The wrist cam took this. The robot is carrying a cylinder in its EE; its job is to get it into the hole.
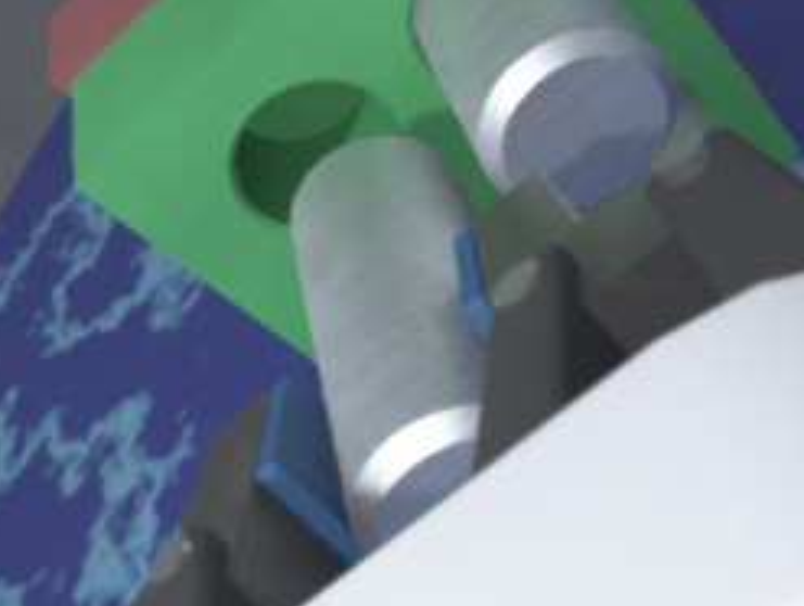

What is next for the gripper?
Tilt the cylinder's back end 5° further from the camera, pivoting on its tip. Shift the cylinder 5 mm to the left and 2 mm nearer to the camera. Then guide it straight in.
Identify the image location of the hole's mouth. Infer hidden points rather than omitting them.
(321, 162)
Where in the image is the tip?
(377, 209)
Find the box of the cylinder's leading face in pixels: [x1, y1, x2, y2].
[305, 144, 447, 269]
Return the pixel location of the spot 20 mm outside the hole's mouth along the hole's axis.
(350, 251)
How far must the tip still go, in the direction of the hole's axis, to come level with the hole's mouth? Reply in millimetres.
10 mm
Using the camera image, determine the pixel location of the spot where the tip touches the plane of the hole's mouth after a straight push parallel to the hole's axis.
(361, 165)
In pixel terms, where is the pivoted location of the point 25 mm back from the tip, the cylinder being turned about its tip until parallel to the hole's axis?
(422, 335)
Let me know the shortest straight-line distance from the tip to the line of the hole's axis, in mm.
5 mm
